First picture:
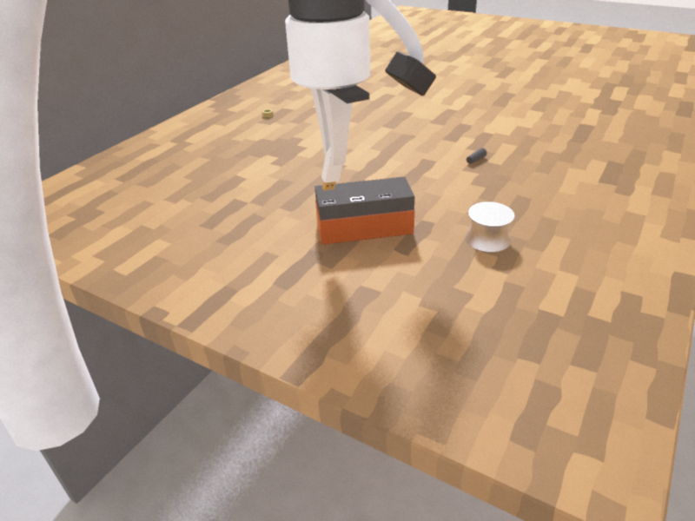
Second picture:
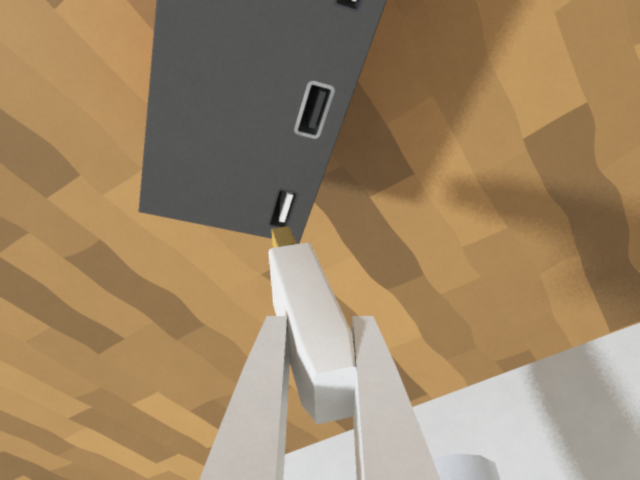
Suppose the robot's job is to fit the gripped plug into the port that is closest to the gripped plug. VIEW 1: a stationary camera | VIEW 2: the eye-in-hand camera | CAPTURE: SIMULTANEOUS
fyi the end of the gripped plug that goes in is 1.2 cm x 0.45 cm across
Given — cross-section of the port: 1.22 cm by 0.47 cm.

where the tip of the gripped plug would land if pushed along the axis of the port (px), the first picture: (329, 201)
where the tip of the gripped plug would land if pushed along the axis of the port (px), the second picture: (282, 209)
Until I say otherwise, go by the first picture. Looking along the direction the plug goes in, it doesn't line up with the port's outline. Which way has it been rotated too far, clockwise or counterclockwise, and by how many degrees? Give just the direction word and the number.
counterclockwise 17
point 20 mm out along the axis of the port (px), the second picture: (281, 259)
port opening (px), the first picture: (329, 201)
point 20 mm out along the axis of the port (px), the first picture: (327, 185)
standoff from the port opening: 16 mm
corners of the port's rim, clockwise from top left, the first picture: (323, 201), (334, 200), (335, 202), (323, 203)
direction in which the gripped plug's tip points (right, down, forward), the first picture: [-0.20, 0.70, 0.69]
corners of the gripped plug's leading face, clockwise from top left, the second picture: (271, 228), (289, 225), (291, 266), (274, 268)
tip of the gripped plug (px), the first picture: (328, 188)
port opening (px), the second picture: (282, 209)
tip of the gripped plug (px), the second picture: (281, 247)
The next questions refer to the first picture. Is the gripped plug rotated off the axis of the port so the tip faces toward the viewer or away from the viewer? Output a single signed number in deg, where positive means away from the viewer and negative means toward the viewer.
+8
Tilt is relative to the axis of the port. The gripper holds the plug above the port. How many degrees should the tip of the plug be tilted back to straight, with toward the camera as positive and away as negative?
+8°
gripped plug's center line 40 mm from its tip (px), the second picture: (322, 360)
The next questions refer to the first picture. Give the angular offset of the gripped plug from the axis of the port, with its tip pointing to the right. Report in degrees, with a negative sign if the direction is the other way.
-13
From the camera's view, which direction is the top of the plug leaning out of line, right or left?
Right
